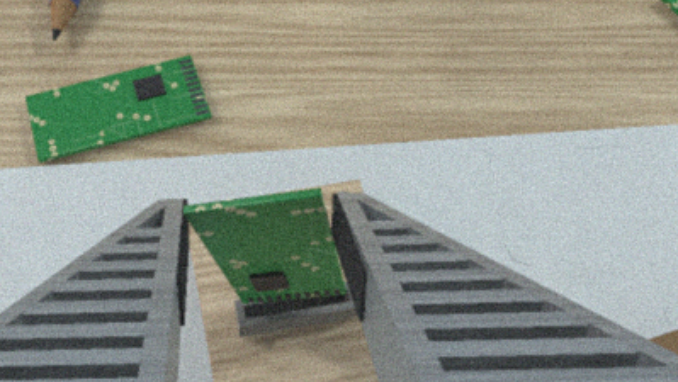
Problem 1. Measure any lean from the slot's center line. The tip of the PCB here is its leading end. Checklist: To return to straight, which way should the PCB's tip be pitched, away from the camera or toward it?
The tip should be pitched 6° toward the camera.
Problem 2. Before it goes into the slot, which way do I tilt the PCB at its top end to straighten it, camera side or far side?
Far side
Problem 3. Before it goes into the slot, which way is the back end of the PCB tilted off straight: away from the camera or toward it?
The back end is tilted 6° toward the camera.
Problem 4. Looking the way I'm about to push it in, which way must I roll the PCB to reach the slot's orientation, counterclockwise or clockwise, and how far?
Counterclockwise, 8°.
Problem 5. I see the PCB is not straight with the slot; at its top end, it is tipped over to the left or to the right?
It is tipped to the left.
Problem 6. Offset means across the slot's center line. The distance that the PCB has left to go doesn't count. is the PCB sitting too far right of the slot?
no
